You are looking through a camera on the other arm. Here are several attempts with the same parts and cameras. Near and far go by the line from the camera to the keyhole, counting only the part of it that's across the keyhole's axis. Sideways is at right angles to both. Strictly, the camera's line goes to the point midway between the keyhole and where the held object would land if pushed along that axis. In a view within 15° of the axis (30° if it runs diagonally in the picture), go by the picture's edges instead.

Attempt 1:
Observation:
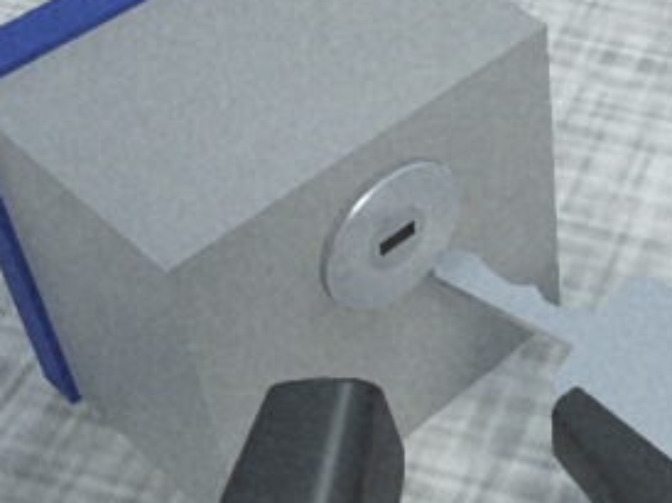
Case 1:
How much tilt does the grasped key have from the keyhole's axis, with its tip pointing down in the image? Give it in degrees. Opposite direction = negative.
9

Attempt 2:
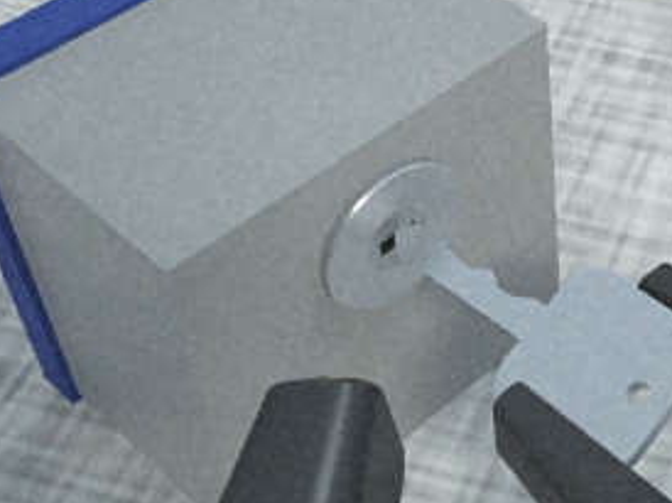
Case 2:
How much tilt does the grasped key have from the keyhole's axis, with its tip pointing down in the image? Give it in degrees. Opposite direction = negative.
2
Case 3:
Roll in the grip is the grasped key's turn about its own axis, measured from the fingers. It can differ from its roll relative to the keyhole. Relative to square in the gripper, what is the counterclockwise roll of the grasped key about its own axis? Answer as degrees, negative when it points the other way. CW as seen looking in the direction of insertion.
22

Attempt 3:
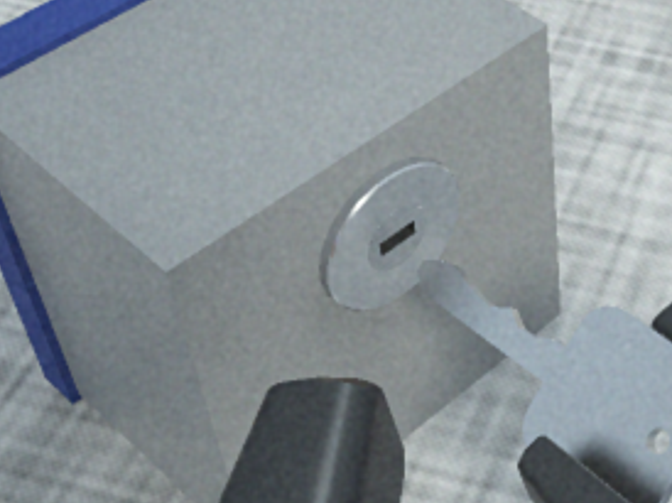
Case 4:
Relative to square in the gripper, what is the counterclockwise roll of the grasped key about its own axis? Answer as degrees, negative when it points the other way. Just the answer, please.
29
